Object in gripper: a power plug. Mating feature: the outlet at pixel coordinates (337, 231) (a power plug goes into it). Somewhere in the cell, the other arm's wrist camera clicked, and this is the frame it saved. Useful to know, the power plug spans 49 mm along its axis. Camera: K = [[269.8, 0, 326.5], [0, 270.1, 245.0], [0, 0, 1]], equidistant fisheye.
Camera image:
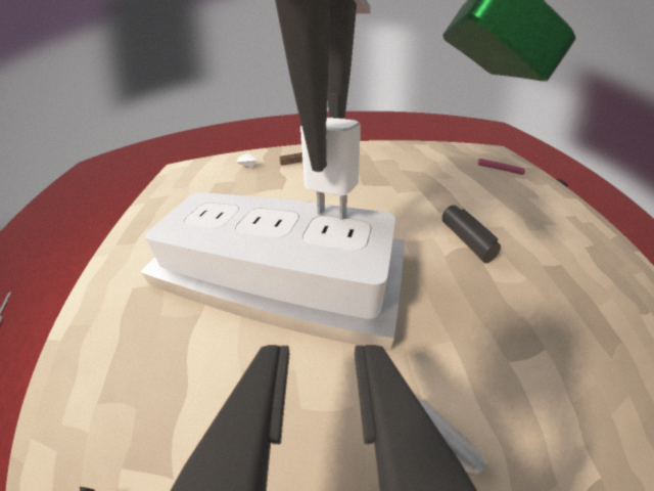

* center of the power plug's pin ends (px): (332, 214)
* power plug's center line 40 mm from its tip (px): (331, 140)
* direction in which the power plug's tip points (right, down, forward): [0.02, 0.78, 0.62]
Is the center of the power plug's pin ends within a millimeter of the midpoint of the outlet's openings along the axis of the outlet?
yes
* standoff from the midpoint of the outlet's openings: 0.2 mm
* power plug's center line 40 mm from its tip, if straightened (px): (330, 140)
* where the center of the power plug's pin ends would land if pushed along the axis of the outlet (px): (332, 214)
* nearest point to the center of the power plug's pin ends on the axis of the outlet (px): (337, 231)
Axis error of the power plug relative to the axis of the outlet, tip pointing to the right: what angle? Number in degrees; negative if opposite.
-0.2
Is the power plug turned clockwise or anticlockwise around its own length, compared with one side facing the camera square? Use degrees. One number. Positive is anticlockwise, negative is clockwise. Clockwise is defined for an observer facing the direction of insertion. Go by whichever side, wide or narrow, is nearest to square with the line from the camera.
-24.8
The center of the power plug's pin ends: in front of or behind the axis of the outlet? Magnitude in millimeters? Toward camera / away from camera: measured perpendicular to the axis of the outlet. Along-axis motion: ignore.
behind, 15.0 mm
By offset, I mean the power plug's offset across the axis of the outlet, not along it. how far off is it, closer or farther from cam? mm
farther, 15.0 mm
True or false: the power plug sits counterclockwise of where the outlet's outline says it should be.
False.
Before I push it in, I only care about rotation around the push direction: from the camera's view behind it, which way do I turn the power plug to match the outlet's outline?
Counterclockwise
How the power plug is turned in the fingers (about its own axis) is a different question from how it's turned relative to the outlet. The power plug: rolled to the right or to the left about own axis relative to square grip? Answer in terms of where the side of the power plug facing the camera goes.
left
